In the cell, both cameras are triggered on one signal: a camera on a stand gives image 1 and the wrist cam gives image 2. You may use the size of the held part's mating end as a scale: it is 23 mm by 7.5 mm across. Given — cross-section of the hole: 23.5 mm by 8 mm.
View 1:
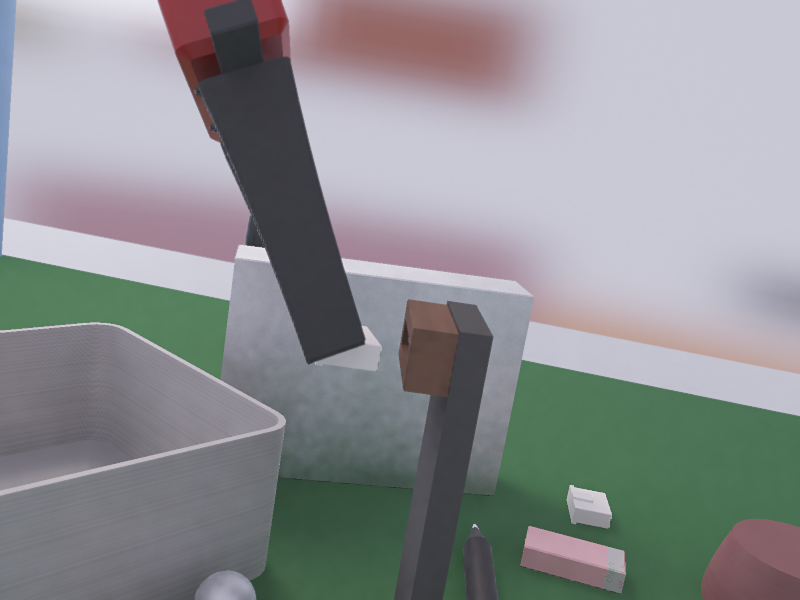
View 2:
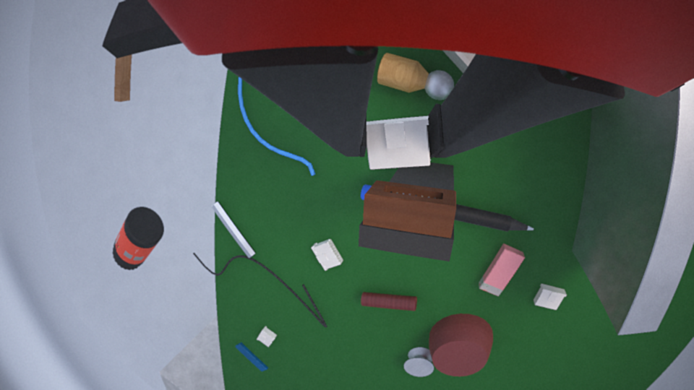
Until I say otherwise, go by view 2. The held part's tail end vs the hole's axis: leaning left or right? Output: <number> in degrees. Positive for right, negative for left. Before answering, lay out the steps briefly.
Leading end at [400, 164]
10 mm back along its center line: [397, 139]
If it were straight, that would be at [402, 139]
The difference has a component of 4.7 px left
At about 2.66 px/mm, that's 4.7 / 2.66 = 1.8 mm
Its tail end leans asin(1.8 / 10) = 10° that way, so its leading end points right
Final answer: -10
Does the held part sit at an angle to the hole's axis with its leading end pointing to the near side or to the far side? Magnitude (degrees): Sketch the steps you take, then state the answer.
If it were straight, the held part would be seen about 76° from end-on
It's seen about 74° from end-on
Its tail end leans 76 - 74 = 2° to the near side, so its leading end points to the far side
Final answer: Far side, 2 degrees
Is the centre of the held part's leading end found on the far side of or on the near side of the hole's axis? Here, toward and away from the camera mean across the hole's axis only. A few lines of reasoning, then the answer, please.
View 2: leading end at [400, 164], hole at [412, 192]
View 1: leading end at [371, 348], hole at [405, 342]
Let g be the gap along the axis, d the offset away from view 2's camera, and s the offset to the right in view 2
s ≈ -5.7 mm
In view 2 it looks 9.9 mm out along the axis: 0.95 g + 0.33 d + 0.01 s = 9.9
In view 1 it looks 3.1 mm across the axis (down is positive): 0.99 d - 0.16 s = 3.1
Solving: g = 9.7 mm, d = 2.2 mm
Final answer: Far side
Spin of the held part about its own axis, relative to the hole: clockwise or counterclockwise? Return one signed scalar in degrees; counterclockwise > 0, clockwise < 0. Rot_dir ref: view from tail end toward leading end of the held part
3
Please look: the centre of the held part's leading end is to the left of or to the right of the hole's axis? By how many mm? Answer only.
Left, 5.7 mm
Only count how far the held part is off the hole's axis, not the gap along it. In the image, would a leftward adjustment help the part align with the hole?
No
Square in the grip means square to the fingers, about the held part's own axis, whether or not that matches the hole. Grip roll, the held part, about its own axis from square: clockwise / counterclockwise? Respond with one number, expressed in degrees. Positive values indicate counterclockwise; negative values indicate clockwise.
-15
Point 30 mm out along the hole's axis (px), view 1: [303, 327]
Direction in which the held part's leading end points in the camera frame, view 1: [0.95, 0.17, 0.25]
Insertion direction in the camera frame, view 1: [0.99, 0.15, 0.07]
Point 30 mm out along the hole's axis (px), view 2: [419, 113]
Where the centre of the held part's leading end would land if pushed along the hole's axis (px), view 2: [398, 188]
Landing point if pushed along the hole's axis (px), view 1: [405, 353]
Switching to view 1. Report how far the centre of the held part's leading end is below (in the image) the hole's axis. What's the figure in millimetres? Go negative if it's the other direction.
3.2
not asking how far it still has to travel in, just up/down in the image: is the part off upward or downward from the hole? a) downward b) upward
a
